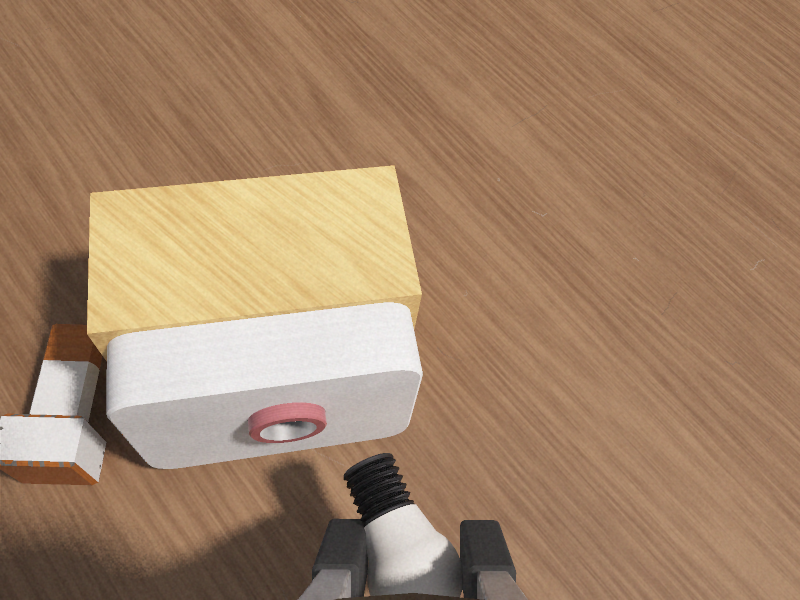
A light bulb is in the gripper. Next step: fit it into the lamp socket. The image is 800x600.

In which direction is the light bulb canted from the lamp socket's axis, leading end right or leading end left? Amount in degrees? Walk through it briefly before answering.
Leading end at [367, 465]
20 mm back along its center line: [406, 554]
If it were straight, that would be at [382, 562]
The difference has a component of 24.0 px right
At about 4.95 px/mm, that's 24.0 / 4.95 = 4.8 mm
Its tail end leans asin(4.8 / 20) = 14° that way, so its leading end points left
So: Left, 14 deg
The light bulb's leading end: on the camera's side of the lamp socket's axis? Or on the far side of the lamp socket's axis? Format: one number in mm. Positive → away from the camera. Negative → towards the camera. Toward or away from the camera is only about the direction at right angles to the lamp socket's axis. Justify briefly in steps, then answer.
Leading end at [367, 465], lamp socket at [288, 431]
Gap along the axis ≈ 11.3 mm
Pushed straight in, it lands at [359, 415]
Its miss has a component of 5.0 px towards the camera
Scale that way ≈ 1.43 px/mm
Offset = 5.0 / 1.43 = 3.5 mm
So: -3.5
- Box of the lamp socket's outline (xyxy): [259, 421, 316, 440]
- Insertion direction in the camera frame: [-0.17, -0.88, 0.45]
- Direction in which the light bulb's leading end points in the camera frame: [-0.41, -0.81, 0.41]
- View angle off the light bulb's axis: 76 deg
